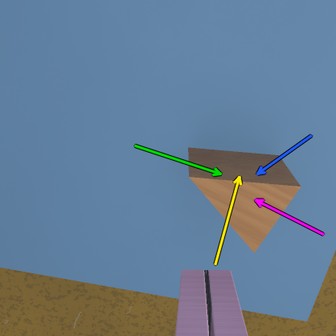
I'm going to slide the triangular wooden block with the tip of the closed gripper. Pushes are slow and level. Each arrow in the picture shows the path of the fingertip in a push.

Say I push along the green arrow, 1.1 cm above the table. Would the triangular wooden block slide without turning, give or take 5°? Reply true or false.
false
